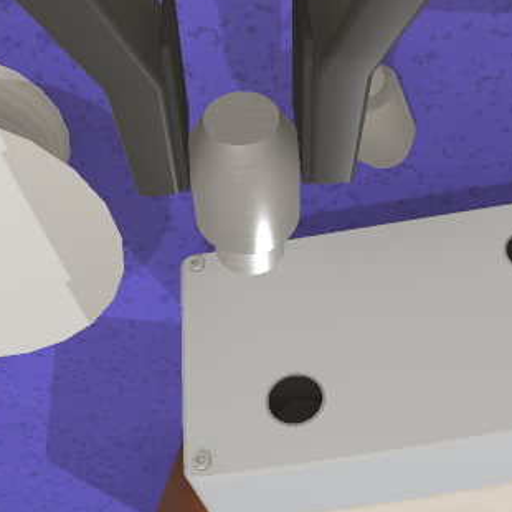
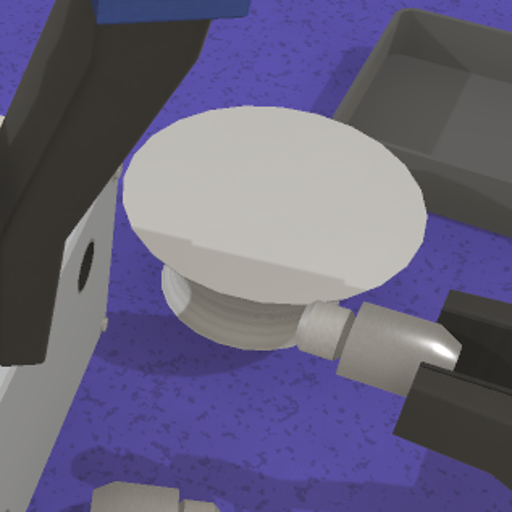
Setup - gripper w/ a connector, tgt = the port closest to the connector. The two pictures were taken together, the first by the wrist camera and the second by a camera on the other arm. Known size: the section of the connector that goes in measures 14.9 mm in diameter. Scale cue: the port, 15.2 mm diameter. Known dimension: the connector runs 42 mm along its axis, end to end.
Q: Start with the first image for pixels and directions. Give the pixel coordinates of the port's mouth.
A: (295, 399)

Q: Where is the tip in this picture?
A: (250, 252)

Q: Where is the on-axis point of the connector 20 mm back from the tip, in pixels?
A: (246, 193)

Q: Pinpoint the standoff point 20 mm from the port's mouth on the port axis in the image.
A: (283, 362)

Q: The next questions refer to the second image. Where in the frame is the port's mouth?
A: (86, 266)

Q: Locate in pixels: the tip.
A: (301, 322)

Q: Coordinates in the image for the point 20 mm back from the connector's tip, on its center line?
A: (371, 345)

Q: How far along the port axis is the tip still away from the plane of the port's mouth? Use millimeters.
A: 64 mm

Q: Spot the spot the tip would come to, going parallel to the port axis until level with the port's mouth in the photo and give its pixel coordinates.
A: (85, 270)

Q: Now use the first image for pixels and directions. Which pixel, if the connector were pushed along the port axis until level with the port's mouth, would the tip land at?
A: (294, 394)

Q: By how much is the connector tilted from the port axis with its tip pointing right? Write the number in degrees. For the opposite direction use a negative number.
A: -8

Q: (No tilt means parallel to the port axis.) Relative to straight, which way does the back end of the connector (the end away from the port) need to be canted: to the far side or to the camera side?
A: Far side

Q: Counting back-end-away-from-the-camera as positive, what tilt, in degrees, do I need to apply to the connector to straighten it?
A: 4 degrees

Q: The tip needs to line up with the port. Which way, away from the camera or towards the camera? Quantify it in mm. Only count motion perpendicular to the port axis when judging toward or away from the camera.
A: 2 mm towards

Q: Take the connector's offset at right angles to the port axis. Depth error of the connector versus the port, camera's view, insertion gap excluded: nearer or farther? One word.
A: farther

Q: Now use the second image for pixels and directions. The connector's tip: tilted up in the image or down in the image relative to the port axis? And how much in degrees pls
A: 4° up

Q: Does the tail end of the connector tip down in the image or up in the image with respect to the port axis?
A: down
